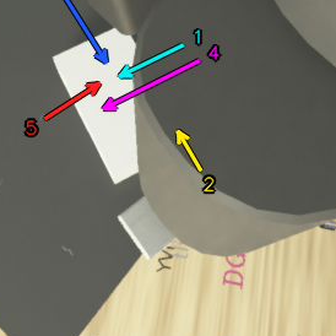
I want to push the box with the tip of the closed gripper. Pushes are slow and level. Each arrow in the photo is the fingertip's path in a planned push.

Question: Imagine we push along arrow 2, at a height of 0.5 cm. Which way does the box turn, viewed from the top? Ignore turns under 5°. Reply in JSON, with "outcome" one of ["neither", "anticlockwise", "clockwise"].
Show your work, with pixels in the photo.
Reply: The push goes from [200, 169] to [178, 132].
In the photo, it goes mostly up.
The center of mass is at [119, 101].
The push's line passes right of the center of mass.
Pushing up, right of the center of mass, turns it counterclockwise.
Answer: {"outcome": "anticlockwise"}
